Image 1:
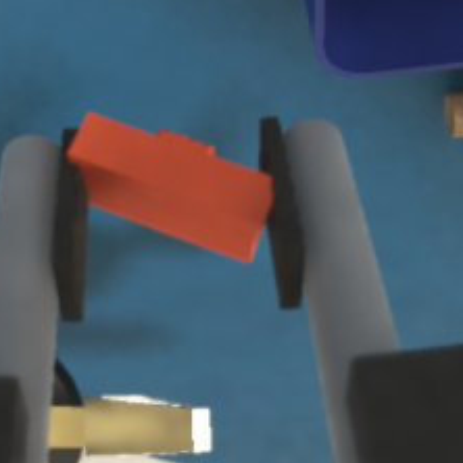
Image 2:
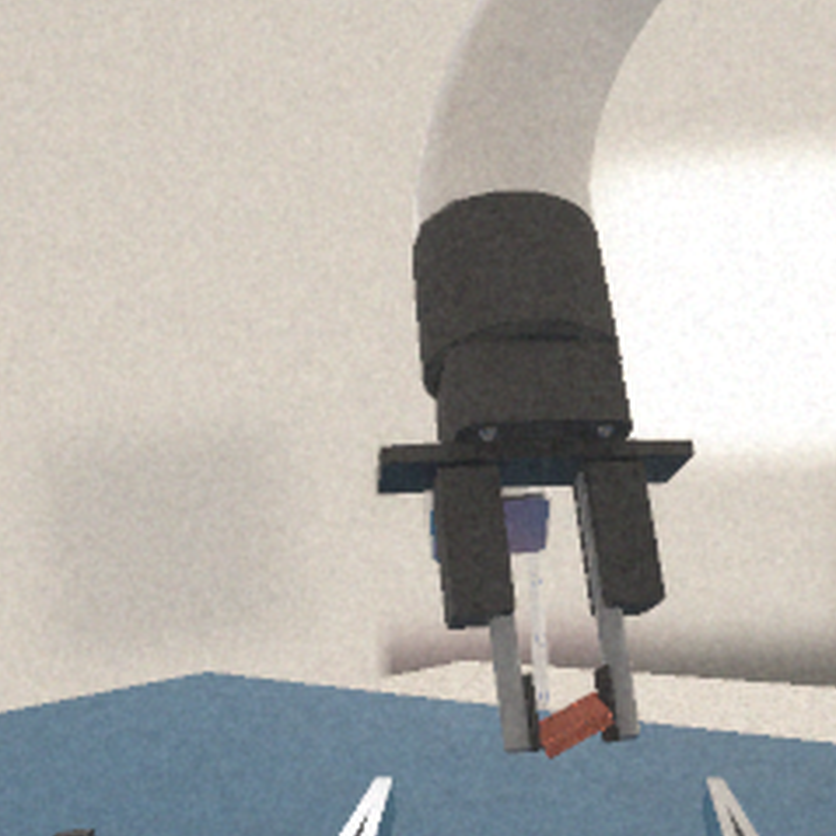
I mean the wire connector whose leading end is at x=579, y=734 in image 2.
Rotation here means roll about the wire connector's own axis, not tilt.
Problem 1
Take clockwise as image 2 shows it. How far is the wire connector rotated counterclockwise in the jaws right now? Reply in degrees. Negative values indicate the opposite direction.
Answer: +25
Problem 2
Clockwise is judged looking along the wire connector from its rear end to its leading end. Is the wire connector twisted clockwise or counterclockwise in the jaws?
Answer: Clockwise
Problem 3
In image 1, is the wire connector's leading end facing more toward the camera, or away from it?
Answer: Away
